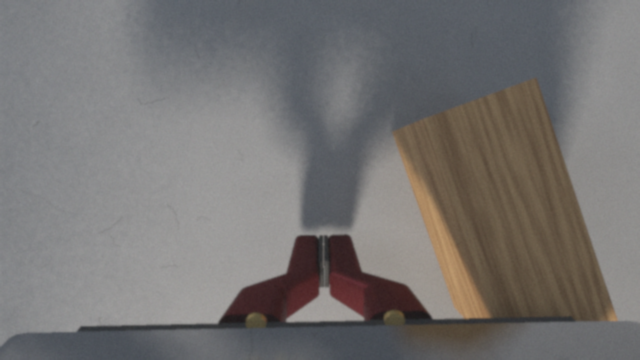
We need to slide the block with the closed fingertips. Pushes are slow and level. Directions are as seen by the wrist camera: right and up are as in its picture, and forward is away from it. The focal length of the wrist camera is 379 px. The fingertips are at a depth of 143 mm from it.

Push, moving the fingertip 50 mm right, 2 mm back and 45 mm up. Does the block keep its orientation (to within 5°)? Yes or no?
No
